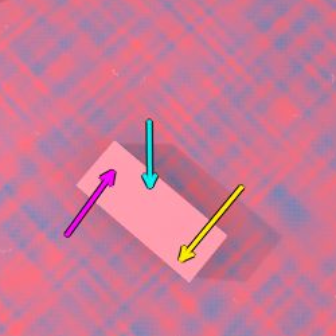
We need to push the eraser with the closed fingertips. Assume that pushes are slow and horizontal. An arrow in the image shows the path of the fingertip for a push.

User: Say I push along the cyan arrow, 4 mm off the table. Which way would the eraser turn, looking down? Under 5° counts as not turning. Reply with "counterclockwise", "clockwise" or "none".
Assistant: counterclockwise
